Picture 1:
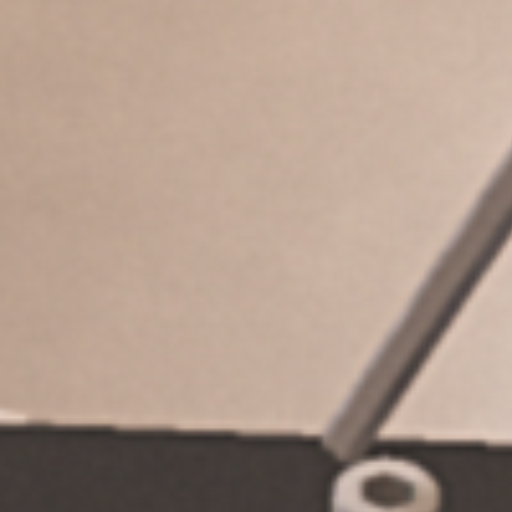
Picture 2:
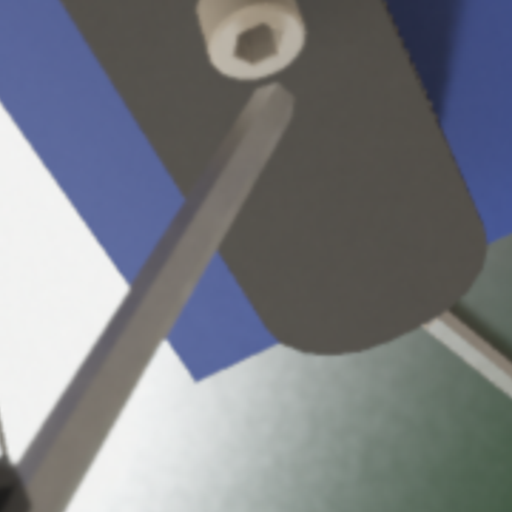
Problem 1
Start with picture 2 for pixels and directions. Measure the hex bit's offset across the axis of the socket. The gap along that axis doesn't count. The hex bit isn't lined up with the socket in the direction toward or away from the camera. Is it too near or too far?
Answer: Too far
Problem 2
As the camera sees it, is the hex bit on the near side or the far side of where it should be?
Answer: the far side
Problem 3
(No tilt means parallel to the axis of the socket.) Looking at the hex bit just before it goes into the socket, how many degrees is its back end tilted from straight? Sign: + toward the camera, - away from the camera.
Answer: +29°
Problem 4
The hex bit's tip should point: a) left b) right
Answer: a
